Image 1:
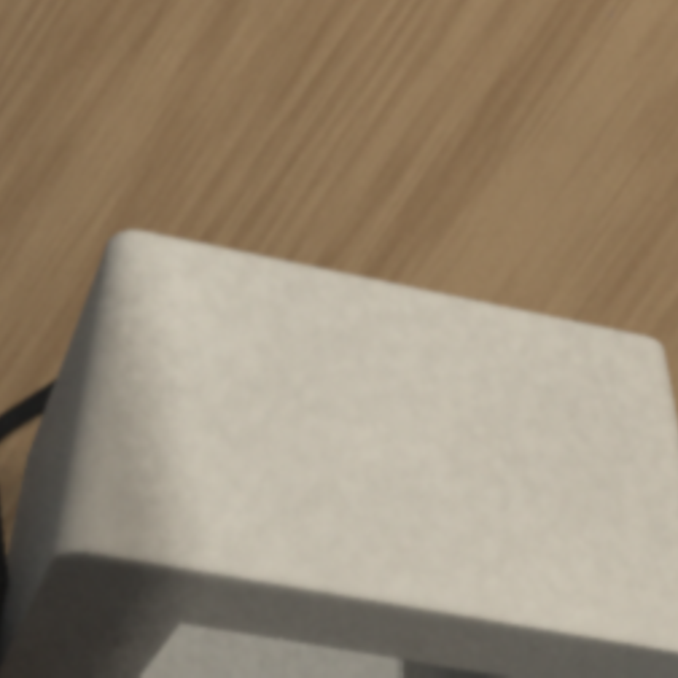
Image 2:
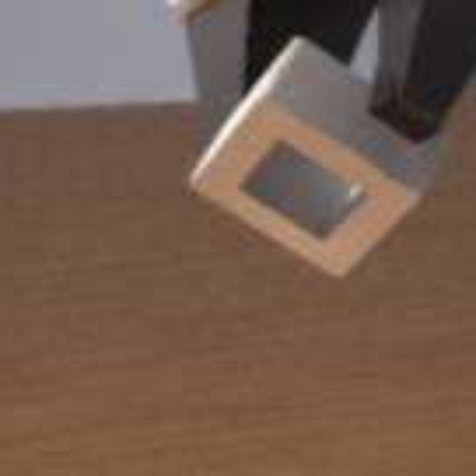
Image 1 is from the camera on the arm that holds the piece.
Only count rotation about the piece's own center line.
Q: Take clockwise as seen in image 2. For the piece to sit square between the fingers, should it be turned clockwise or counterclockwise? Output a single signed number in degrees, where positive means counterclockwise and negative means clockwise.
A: -15
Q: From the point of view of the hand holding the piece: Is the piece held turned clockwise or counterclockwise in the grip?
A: clockwise
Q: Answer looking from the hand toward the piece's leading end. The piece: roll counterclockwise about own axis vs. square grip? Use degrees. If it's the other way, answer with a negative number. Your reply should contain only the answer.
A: -15
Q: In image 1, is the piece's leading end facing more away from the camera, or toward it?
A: away
